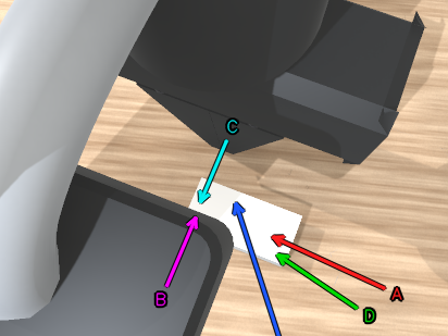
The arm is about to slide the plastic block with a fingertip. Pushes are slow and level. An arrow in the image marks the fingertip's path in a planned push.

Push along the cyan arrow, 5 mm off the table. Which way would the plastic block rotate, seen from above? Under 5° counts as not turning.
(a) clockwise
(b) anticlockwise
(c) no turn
b
